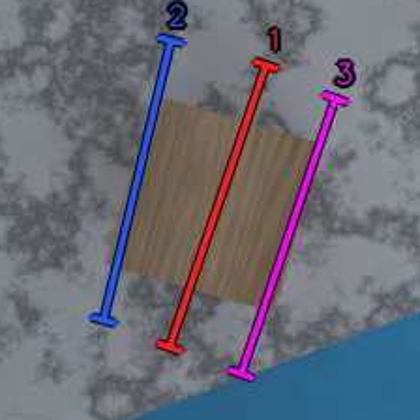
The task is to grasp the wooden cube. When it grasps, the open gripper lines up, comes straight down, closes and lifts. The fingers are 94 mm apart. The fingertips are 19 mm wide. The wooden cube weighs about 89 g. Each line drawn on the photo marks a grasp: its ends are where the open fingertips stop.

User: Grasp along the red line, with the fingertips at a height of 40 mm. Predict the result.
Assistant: It's held firmly, and lifts cleanly.
